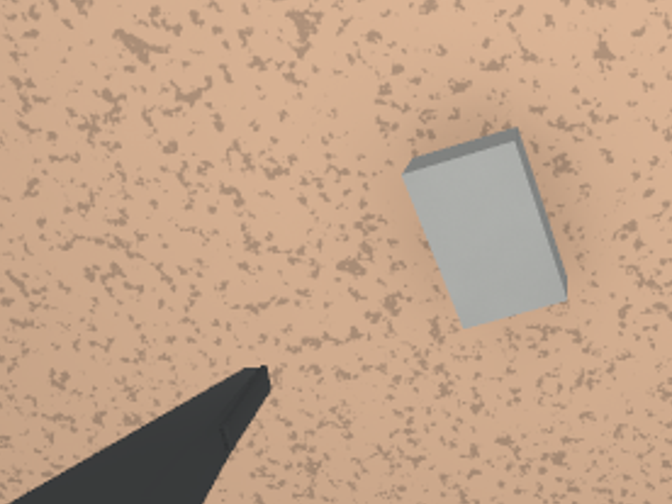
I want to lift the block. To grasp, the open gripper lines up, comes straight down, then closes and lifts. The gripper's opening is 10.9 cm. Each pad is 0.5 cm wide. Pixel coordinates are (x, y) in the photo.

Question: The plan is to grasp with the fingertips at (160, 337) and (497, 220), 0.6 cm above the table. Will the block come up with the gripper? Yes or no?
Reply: No
